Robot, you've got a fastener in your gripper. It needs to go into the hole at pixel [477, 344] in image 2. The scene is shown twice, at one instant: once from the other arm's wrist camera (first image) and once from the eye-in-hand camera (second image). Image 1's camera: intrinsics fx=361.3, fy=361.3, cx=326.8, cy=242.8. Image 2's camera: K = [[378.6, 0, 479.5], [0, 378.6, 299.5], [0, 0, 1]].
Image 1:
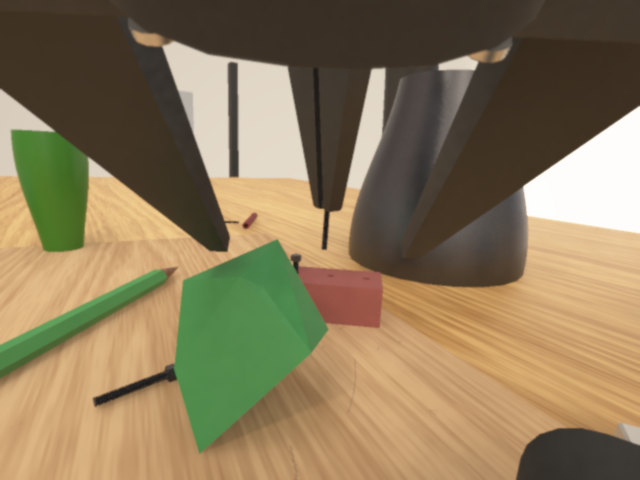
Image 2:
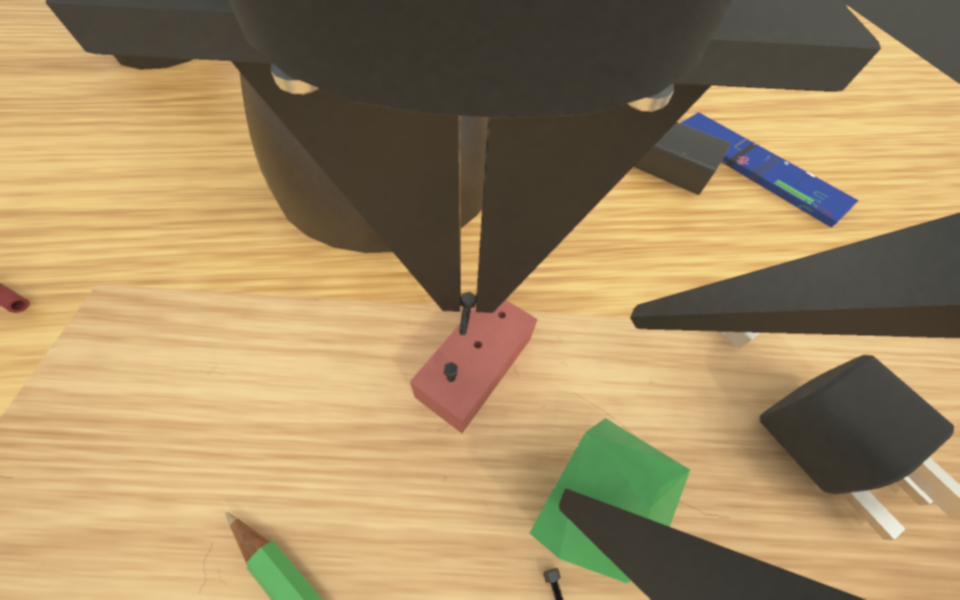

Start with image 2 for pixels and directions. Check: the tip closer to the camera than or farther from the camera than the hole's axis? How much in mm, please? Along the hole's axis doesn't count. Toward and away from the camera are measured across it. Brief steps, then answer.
Image 2: tip at (462, 332), hole at (477, 344)
Image 1: tip at (324, 249), hole at (330, 275)
Let g be the gap along the axis, d the offset away from image 2's camera, and s the offset to the right in image 2
s ≈ -5.9 mm
In image 2 it looks 3.9 mm out along the axis: 0.44 g + 0.9 d + 0.04 s = 3.9
In image 1 it looks 12.4 mm out along the axis: 0.95 g + 0.16 d - 0.28 s = 12.4
Solving: g = 11.5 mm, d = -1.0 mm
Answer: Closer, 1.0 mm

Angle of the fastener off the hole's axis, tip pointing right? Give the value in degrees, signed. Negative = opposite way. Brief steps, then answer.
Tip at (462, 332)
20 mm back along its center line: (467, 303)
If it were straight, that would be at (463, 302)
The difference has a component of 4.7 px right
At about 3.17 px/mm, that's 4.7 / 3.17 = 1.5 mm
Its back end leans asin(1.5 / 20) = 4° that way, so its tip points left
Answer: -4

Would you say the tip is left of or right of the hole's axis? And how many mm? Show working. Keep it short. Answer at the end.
Tip at (462, 332), hole at (477, 344)
Gap along the axis ≈ 11.5 mm
Pushed straight in, it lands at (462, 346)
Its miss has a component of 15.3 px left
Scale that way ≈ 2.59 px/mm
Offset = 15.3 / 2.59 = 5.9 mm
Answer: Left, 5.9 mm
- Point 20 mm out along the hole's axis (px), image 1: (332, 234)
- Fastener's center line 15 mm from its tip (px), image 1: (326, 218)
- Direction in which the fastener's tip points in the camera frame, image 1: [-0.08, 0.95, 0.30]
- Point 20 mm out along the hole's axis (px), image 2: (480, 319)
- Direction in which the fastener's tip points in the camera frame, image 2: [-0.12, 0.53, 0.84]
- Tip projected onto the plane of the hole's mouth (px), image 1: (323, 272)

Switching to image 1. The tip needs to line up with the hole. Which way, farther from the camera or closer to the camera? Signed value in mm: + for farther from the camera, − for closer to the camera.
-4.7

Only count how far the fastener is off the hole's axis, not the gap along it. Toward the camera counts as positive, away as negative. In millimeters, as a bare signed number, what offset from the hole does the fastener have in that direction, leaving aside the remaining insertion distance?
-4.7
